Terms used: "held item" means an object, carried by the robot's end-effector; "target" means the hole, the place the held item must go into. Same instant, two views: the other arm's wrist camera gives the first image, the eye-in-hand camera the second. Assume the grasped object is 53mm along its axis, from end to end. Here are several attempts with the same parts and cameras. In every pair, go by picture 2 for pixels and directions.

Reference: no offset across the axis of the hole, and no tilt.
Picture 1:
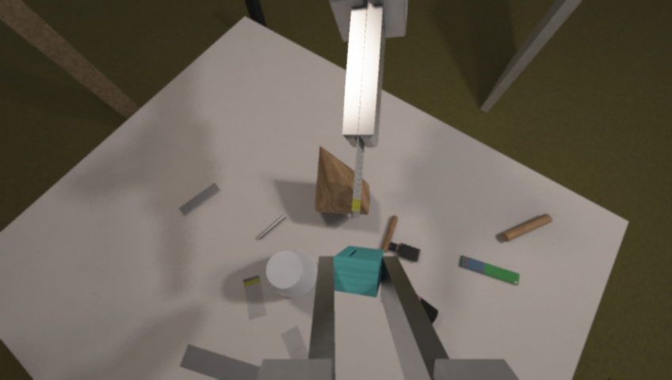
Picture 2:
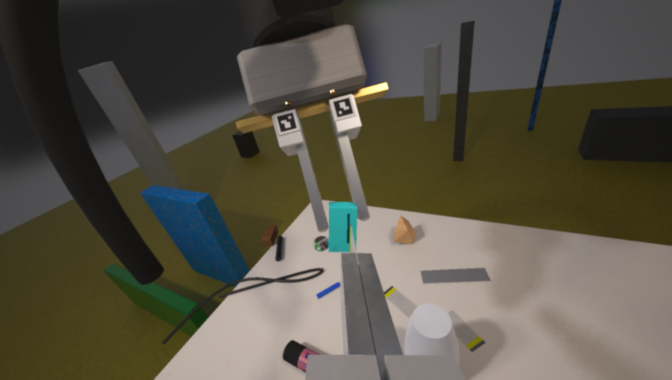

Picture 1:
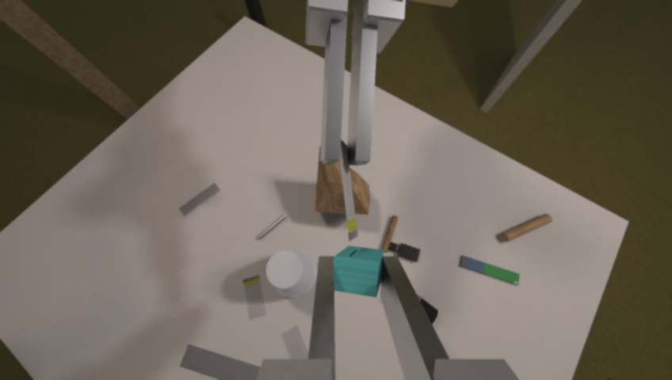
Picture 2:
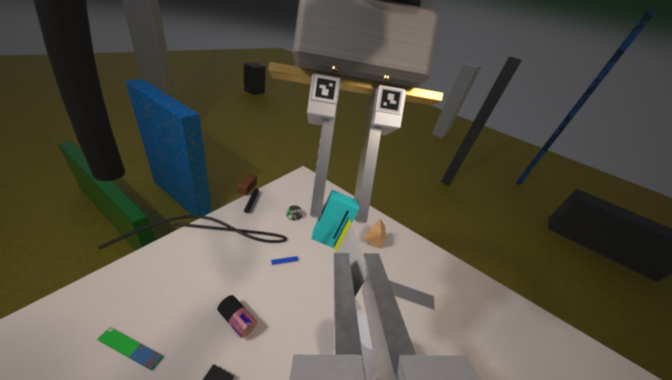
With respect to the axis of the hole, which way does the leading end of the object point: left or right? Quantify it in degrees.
10 deg left
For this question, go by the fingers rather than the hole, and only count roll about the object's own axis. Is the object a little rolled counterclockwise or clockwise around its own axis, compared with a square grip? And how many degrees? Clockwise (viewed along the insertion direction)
24 deg clockwise
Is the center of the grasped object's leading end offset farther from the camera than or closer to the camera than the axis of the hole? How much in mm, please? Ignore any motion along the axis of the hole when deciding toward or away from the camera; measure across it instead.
0.0 mm
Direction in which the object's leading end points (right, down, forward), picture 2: [-0.14, -0.41, 0.90]

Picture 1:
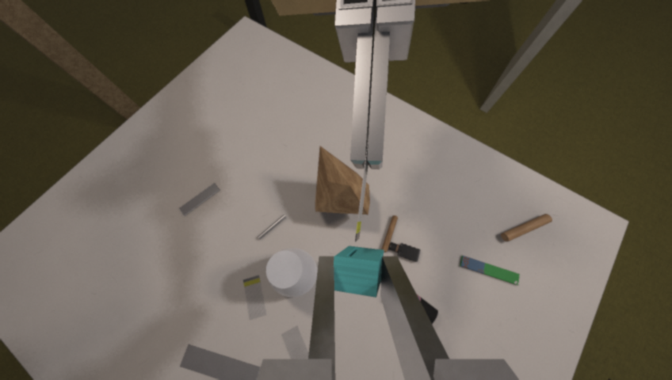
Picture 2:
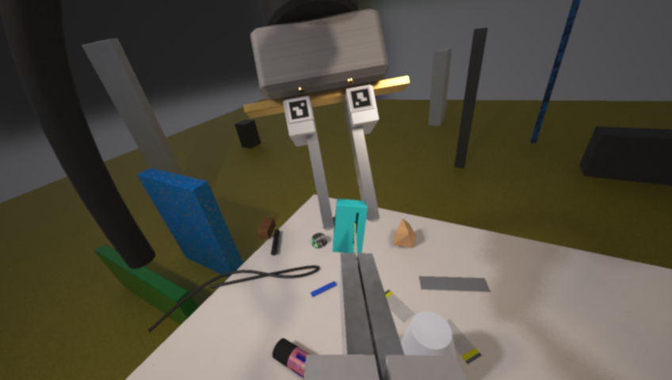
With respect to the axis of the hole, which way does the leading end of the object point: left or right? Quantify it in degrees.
3 deg right
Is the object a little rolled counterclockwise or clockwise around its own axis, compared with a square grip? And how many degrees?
0 deg
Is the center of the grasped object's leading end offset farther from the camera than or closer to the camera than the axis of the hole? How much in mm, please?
2.1 mm farther
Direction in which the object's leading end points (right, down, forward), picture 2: [0.06, -0.30, 0.95]

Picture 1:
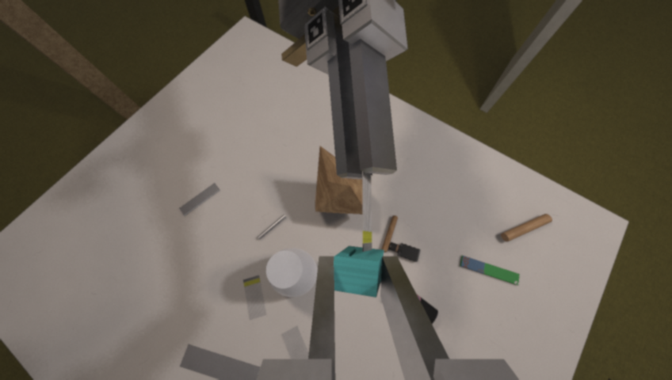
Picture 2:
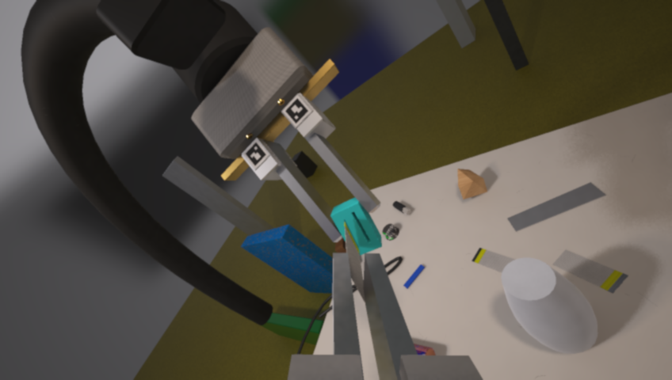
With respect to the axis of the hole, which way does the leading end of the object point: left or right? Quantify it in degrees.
8 deg left
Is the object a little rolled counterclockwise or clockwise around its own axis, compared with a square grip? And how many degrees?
26 deg counterclockwise
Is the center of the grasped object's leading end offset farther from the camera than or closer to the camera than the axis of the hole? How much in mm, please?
4.4 mm farther
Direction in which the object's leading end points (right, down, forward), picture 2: [0.01, -0.36, 0.93]

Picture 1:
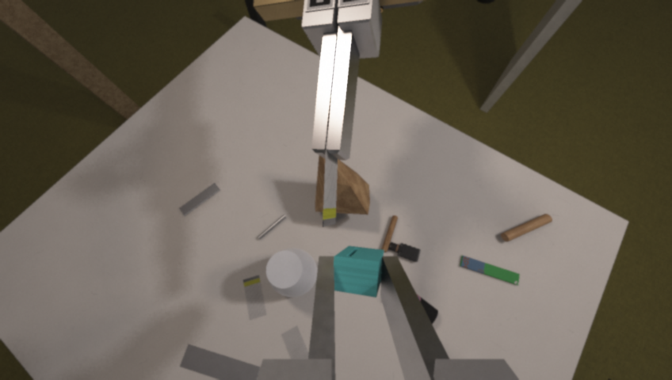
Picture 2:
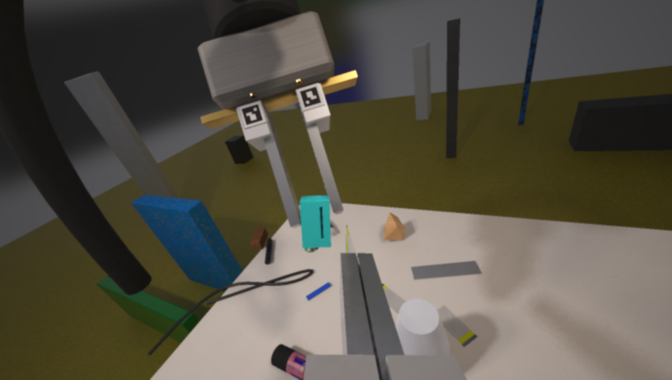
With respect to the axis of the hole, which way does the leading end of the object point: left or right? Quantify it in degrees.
2 deg left
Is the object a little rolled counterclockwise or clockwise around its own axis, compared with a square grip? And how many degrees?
0 deg
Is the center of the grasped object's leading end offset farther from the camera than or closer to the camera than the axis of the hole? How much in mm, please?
9.7 mm farther
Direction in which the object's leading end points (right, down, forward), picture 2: [-0.06, -0.22, 0.97]
